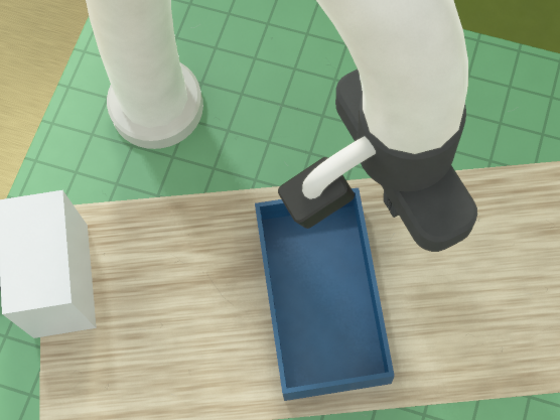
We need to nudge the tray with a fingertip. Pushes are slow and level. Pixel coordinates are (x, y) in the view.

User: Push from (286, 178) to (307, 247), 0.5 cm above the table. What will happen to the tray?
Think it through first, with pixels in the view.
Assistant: In the view, it goes mostly down.
The center of mass is at (322, 294).
The push's line passes through the center of mass.
Pushing down, through the center of mass, slides it with almost no turn.
Answer: It slides along with almost no turn.
